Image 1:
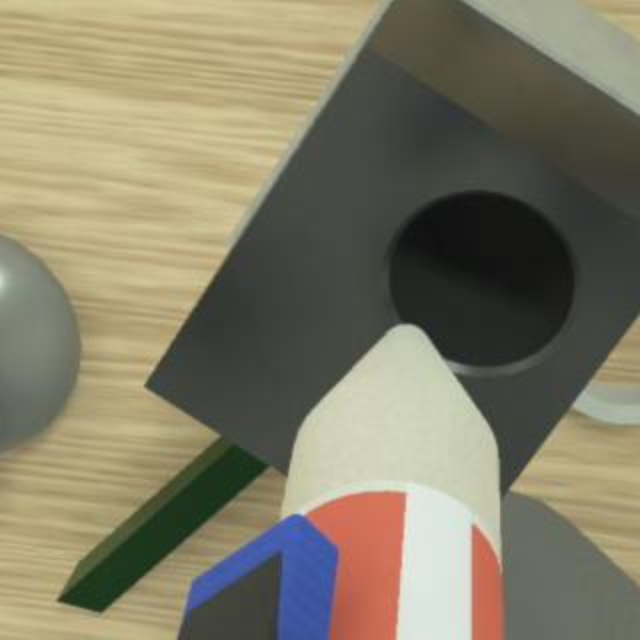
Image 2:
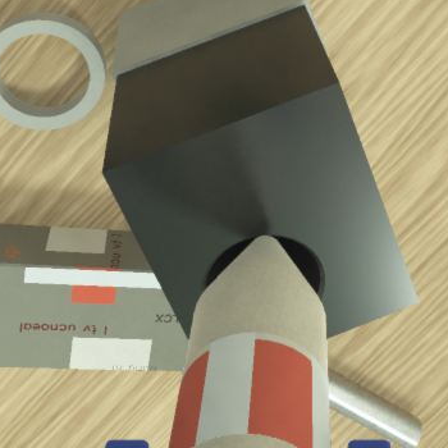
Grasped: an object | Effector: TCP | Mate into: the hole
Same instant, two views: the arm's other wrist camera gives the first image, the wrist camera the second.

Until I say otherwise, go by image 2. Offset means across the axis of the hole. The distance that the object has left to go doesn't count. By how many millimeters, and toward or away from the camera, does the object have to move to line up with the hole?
11.9 mm away from the camera.
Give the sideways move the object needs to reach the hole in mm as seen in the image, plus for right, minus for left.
-1.6 mm
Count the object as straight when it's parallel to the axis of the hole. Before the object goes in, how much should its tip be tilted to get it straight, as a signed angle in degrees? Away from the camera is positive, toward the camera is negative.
-2°
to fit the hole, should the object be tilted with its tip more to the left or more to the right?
left
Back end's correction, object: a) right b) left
a
